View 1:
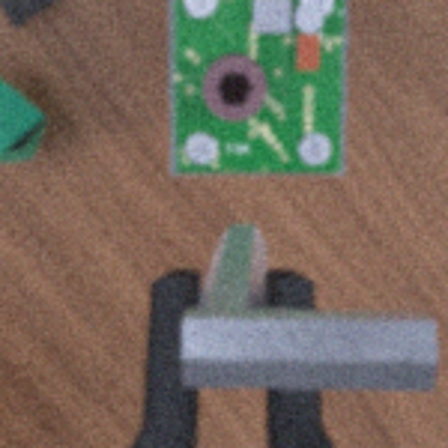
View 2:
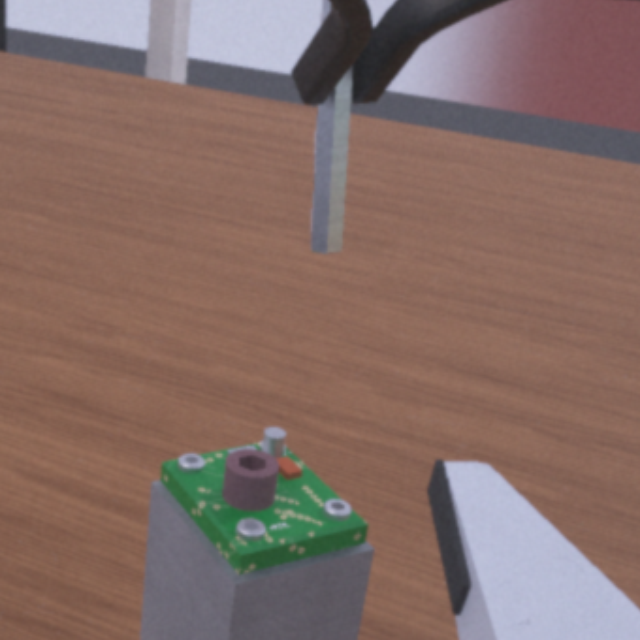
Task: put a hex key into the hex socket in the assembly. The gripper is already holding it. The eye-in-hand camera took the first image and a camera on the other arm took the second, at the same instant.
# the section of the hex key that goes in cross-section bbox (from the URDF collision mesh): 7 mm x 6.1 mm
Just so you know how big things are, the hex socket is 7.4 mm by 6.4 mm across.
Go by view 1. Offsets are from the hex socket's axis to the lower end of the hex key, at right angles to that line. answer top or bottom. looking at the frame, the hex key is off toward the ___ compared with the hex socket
bottom
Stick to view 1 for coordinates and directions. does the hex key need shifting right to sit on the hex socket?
no
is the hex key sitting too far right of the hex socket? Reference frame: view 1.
yes
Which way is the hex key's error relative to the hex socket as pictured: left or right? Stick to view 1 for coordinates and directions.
Right
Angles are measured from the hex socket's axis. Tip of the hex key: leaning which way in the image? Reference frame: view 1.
Right
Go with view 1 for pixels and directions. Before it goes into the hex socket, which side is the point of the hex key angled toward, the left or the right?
It's angled toward the right.
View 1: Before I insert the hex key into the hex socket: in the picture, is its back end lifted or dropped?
Lifted
